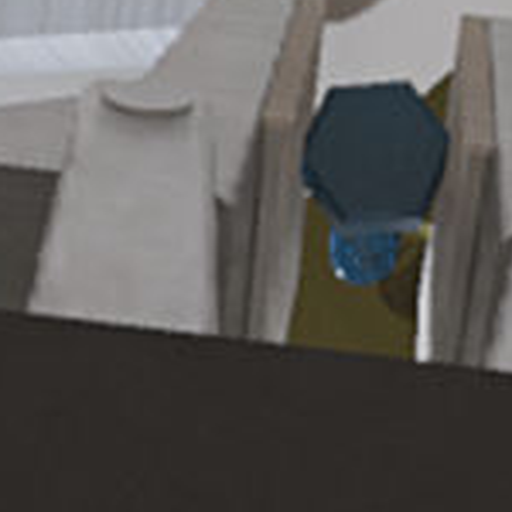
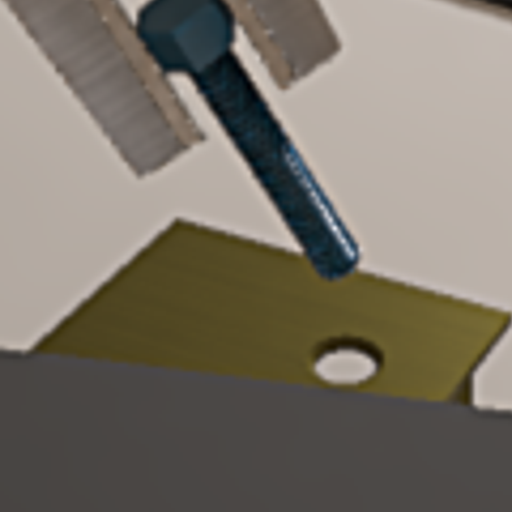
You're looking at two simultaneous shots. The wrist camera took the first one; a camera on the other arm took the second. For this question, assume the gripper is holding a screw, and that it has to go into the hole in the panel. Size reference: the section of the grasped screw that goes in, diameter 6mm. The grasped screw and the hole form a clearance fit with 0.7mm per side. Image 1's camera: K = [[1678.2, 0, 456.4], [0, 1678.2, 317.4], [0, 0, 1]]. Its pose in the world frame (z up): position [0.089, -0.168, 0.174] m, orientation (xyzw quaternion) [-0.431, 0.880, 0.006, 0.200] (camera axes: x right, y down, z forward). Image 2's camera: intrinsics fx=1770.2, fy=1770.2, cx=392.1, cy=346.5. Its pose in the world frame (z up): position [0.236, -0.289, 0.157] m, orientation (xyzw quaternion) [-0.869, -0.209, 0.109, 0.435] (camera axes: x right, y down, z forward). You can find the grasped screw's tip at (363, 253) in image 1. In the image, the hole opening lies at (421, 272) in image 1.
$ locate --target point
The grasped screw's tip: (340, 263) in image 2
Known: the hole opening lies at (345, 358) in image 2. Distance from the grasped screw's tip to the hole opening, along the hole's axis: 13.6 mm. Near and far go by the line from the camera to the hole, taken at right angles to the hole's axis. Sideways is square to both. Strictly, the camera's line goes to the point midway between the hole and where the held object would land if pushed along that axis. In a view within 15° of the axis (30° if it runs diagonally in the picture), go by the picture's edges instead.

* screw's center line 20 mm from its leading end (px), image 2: (263, 144)
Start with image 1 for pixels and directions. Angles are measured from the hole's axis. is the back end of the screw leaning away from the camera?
no
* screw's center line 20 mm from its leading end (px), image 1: (368, 209)
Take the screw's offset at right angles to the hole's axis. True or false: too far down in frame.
True
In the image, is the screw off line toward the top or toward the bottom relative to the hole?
Toward the bottom
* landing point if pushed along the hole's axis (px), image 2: (342, 355)
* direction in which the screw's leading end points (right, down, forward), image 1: [-0.08, 0.13, 0.99]
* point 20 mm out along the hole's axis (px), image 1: (334, 229)
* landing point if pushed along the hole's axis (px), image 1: (421, 280)
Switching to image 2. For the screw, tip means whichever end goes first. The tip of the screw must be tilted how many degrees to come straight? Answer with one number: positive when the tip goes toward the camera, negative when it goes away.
+9°
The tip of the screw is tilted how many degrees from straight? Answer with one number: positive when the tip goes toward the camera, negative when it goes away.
-9°
